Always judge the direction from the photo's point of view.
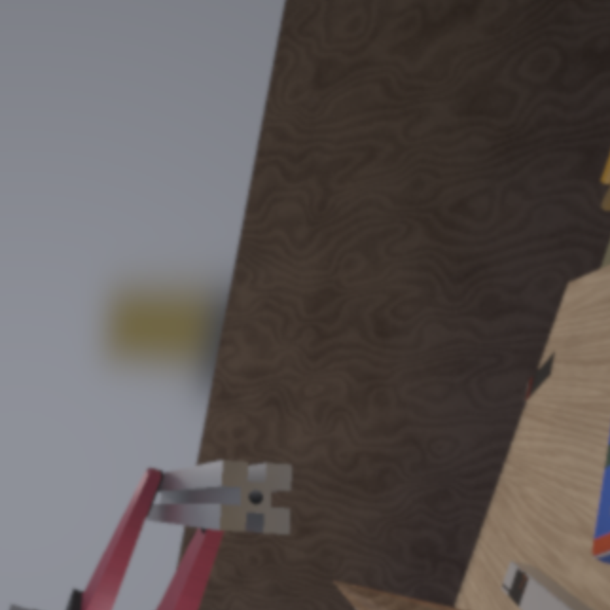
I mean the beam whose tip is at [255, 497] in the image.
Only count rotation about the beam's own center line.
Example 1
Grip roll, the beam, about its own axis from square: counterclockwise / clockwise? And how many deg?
Counterclockwise, 12°
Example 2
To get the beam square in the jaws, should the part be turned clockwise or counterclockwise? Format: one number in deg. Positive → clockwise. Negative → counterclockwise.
+12
